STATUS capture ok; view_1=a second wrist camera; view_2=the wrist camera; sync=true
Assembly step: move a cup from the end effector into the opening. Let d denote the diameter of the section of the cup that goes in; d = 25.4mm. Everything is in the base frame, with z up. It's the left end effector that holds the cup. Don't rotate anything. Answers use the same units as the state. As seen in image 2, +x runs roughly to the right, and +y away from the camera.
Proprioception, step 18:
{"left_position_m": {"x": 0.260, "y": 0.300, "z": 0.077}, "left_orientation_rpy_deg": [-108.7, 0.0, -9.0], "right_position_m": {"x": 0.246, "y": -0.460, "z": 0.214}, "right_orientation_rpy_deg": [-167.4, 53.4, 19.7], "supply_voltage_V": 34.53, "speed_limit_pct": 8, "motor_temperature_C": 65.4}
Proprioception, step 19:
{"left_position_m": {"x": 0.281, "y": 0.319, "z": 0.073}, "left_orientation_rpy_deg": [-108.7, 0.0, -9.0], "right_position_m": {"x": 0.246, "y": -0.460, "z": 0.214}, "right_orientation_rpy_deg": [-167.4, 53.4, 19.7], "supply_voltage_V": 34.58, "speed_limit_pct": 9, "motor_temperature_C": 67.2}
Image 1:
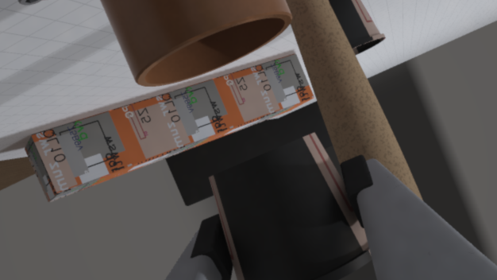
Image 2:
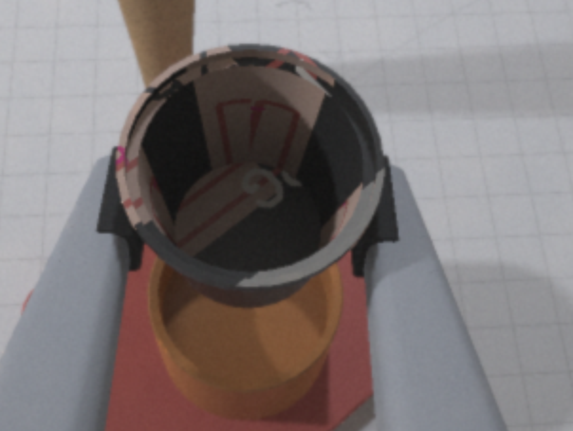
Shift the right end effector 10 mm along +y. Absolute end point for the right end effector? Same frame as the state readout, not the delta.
{"x": 0.246, "y": -0.450, "z": 0.214}

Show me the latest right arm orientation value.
[-167.4, 53.4, 19.7]

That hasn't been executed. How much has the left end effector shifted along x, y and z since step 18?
{"x": 0.021, "y": 0.019, "z": -0.004}

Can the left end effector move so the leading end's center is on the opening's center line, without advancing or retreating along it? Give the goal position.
{"x": 0.281, "y": 0.316, "z": 0.073}
